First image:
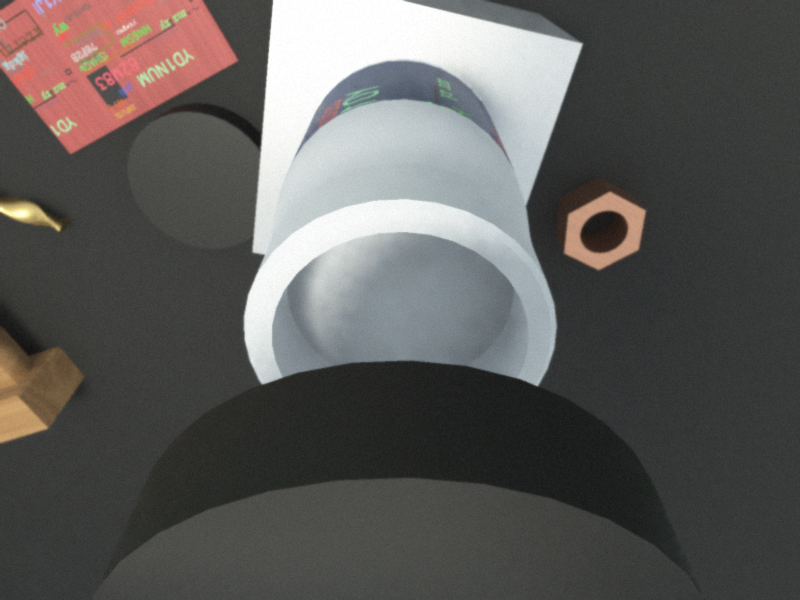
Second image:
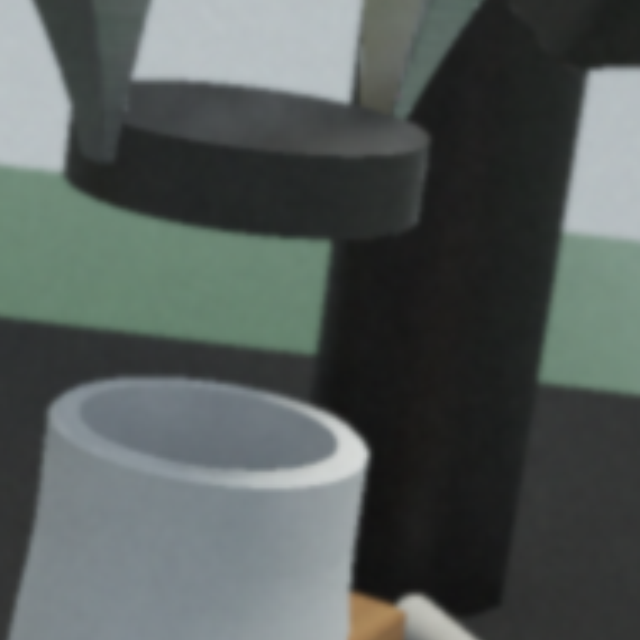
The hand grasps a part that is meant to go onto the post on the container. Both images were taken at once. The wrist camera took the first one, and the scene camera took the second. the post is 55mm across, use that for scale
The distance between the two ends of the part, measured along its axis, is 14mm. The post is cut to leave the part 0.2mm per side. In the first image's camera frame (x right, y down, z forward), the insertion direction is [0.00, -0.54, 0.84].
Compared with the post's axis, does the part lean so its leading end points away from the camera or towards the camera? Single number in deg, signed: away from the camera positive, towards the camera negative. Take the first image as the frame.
0

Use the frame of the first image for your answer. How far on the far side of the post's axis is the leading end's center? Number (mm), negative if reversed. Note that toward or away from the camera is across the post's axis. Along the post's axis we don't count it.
0.0

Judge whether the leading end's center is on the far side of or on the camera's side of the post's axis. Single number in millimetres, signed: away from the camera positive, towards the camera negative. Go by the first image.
0.0
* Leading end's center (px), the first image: (399, 558)
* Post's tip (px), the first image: (400, 347)
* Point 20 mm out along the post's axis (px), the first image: (399, 429)
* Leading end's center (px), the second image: (238, 194)
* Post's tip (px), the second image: (208, 425)
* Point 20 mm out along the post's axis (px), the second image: (223, 314)
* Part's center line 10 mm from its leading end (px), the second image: (246, 136)
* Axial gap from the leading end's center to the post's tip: 41.0 mm
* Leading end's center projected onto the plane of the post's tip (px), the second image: (207, 425)
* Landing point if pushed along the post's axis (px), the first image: (400, 347)
